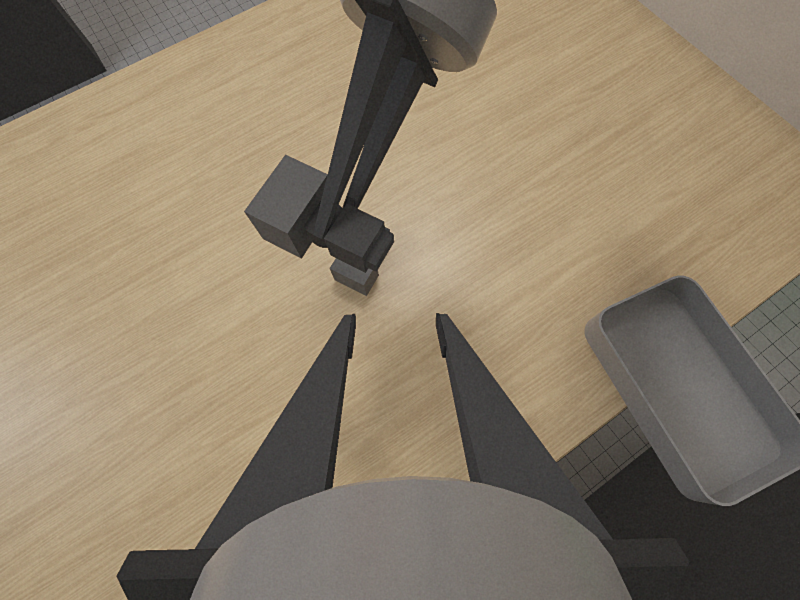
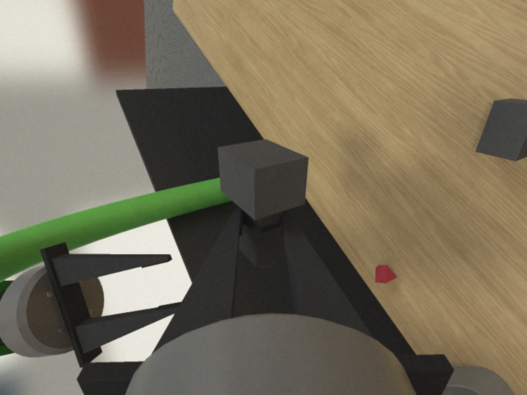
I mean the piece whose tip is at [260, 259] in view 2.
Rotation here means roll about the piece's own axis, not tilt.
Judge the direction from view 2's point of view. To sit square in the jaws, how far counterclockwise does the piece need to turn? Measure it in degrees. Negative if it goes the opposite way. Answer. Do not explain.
-31
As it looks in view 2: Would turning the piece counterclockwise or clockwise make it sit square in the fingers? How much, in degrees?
31° clockwise
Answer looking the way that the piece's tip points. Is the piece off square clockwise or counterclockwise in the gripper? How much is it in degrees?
31° counterclockwise
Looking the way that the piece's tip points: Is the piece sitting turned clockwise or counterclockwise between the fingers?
Counterclockwise
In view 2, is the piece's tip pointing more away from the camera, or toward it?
Away
